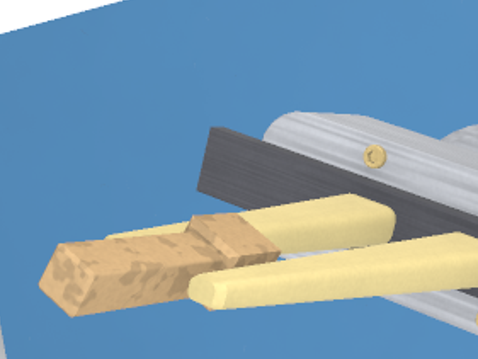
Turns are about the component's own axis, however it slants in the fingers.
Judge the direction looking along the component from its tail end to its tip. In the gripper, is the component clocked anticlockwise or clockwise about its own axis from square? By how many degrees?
Anticlockwise, 17.4°
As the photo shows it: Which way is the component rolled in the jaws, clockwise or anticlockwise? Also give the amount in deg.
Clockwise, 17.4°
